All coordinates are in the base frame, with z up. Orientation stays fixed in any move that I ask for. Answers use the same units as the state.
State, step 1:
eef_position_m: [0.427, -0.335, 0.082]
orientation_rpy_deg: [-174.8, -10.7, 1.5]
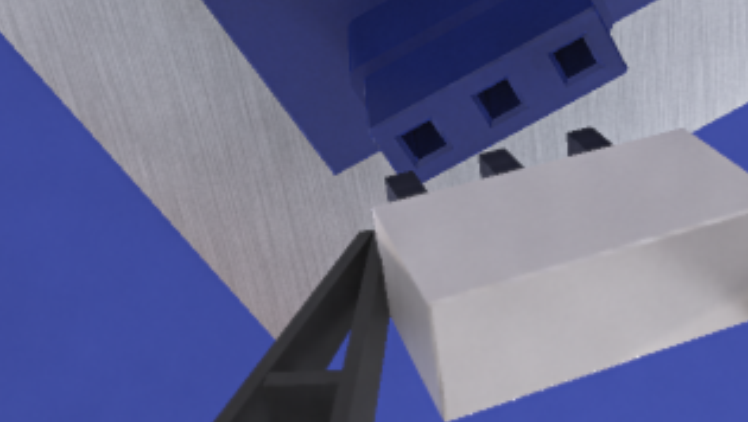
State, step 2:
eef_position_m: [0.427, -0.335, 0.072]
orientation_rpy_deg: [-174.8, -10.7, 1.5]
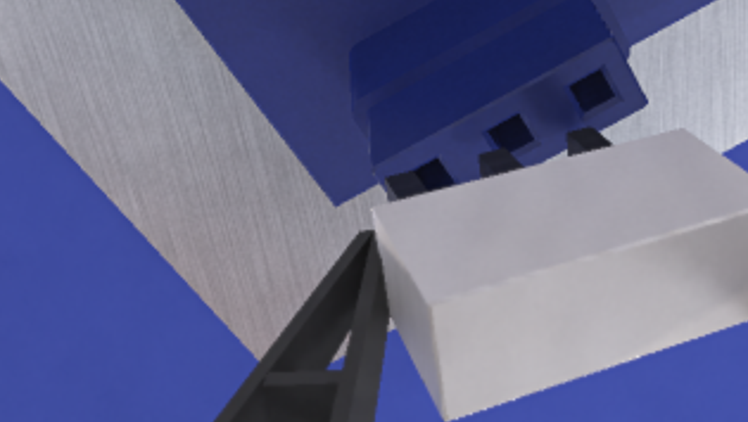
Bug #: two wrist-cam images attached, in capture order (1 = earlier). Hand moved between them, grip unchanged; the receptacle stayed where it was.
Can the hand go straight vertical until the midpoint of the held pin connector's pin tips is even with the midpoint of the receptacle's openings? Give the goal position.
[0.427, -0.335, 0.067]
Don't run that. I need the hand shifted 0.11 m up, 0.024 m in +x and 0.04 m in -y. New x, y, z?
[0.451, -0.375, 0.182]
